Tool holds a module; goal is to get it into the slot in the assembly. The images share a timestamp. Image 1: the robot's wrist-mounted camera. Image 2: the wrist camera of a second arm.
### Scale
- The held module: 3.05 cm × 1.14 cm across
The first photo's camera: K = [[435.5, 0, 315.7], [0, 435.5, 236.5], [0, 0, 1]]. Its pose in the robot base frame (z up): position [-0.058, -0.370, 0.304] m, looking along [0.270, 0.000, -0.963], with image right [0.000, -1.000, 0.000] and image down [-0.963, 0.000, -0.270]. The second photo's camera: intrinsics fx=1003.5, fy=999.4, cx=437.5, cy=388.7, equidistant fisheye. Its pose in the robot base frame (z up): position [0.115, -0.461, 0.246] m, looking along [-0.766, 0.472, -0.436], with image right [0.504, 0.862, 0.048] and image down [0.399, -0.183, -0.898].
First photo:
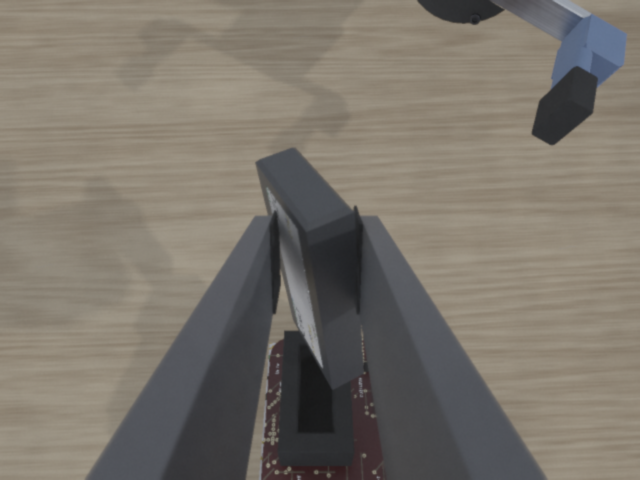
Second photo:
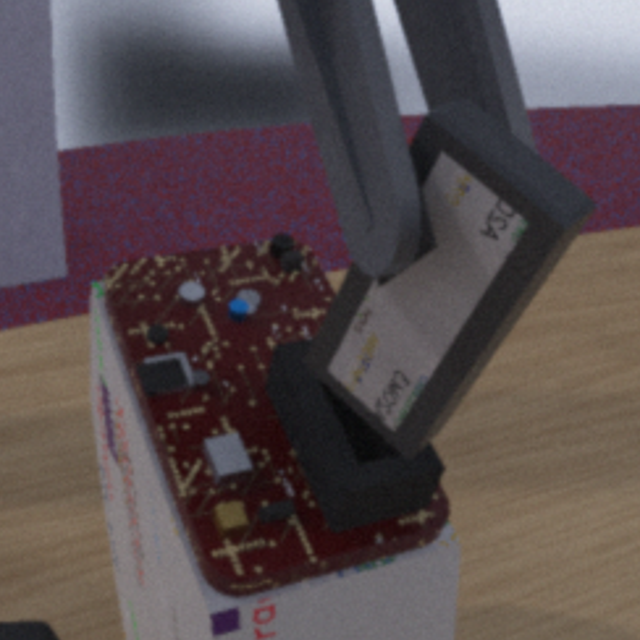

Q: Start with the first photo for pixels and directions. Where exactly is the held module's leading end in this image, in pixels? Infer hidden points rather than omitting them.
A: (326, 347)

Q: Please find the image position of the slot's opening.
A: (316, 385)

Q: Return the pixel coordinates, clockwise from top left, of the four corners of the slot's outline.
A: (299, 344), (332, 344), (334, 431), (297, 431)

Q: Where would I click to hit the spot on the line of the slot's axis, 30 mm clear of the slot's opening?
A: (315, 345)

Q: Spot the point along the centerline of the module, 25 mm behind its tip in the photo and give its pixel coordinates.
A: (319, 302)

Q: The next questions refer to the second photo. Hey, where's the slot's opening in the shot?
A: (357, 403)

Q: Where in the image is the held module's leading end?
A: (369, 401)

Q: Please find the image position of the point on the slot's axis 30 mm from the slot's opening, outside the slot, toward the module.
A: (387, 312)

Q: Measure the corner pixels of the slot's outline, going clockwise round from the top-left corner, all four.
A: (308, 358), (355, 349), (410, 451), (361, 463)

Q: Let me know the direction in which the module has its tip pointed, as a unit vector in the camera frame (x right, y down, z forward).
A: [-0.39, 0.59, 0.71]

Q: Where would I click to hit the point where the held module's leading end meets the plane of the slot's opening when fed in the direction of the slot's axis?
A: (358, 435)

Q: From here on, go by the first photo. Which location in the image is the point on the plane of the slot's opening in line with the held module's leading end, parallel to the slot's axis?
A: (326, 362)

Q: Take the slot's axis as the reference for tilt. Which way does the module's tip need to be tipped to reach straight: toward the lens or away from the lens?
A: Away from the lens, by 4.9°.

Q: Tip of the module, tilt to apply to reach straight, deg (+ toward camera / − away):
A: -4.9°

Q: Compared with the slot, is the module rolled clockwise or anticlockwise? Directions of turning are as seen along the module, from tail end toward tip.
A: anticlockwise

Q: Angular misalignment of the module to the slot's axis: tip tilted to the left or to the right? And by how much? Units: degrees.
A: 6.1° right

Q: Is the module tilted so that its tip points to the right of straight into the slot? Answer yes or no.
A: yes

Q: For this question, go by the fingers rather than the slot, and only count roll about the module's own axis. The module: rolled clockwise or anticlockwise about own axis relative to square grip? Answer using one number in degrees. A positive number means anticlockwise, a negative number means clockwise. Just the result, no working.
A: 26.4

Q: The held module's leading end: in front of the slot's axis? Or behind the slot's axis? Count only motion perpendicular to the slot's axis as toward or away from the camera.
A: behind

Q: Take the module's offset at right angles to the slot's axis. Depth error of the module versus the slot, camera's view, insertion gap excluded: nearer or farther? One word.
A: farther

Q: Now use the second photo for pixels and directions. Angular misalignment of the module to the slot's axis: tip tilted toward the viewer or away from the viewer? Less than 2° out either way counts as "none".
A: none
